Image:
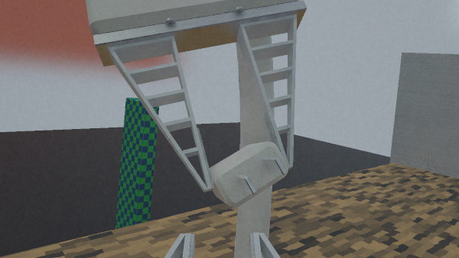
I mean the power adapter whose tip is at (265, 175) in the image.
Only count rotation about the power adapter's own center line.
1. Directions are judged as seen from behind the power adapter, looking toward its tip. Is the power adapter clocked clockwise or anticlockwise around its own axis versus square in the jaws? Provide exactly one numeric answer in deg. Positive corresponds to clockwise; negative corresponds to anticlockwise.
16

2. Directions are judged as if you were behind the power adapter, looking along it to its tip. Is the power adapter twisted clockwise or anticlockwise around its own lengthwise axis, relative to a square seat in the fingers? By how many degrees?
16° clockwise

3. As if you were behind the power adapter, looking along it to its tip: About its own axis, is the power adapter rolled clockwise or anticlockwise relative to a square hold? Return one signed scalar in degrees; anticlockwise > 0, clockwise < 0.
-16
